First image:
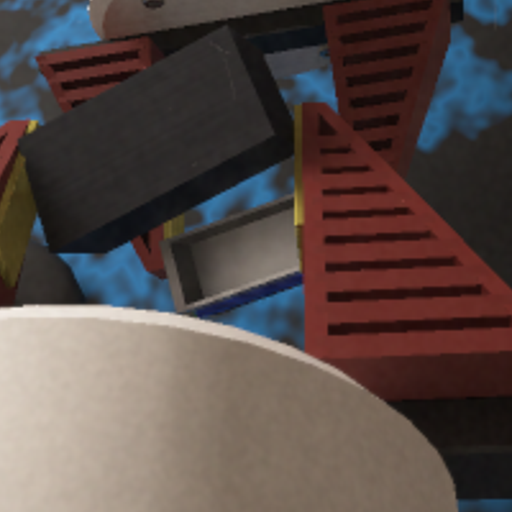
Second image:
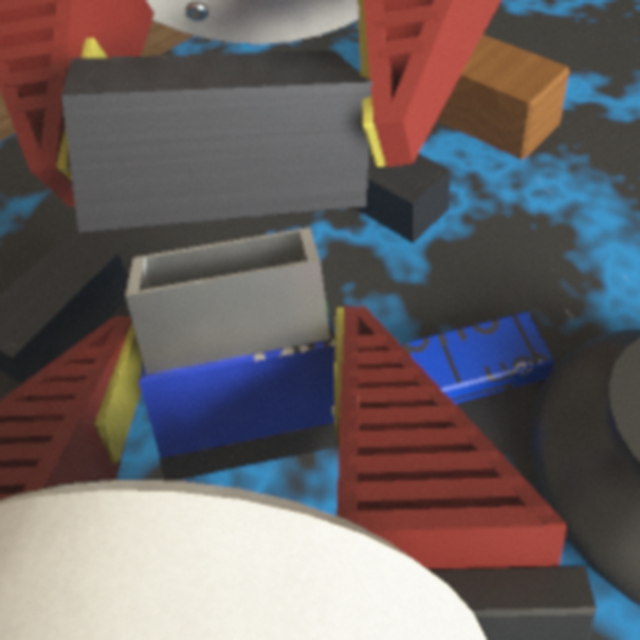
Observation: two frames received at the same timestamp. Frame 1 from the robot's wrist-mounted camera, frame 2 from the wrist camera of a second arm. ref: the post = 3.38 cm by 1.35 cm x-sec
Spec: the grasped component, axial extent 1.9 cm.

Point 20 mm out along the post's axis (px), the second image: [204, 158]
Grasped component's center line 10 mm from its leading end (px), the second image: [219, 129]
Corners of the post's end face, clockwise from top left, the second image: [133, 258], [309, 227], [319, 261], [126, 295]
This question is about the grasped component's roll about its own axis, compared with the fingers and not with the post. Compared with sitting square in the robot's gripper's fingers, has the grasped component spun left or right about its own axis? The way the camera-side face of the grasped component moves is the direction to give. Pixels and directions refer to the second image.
Right
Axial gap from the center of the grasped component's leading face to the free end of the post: 21 mm
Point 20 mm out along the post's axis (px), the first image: [229, 243]
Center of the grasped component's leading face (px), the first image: [186, 150]
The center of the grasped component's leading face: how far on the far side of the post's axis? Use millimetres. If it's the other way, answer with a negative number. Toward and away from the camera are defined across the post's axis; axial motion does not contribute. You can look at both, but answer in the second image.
-17
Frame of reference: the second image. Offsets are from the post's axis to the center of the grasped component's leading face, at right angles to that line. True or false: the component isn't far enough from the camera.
True
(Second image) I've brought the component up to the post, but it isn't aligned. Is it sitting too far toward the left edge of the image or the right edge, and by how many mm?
The right edge, 2 mm
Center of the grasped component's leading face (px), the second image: [221, 192]
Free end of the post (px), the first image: [250, 247]
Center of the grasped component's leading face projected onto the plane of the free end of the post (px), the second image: [242, 307]
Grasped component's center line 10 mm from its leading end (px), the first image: [162, 143]
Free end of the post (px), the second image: [223, 259]
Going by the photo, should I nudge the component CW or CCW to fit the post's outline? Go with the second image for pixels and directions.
Nudge it 6° CW.
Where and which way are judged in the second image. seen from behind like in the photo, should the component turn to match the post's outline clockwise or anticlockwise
clockwise
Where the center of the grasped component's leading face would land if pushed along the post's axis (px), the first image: [212, 165]
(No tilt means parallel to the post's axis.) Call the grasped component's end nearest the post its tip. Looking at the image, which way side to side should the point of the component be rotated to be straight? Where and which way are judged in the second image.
Right
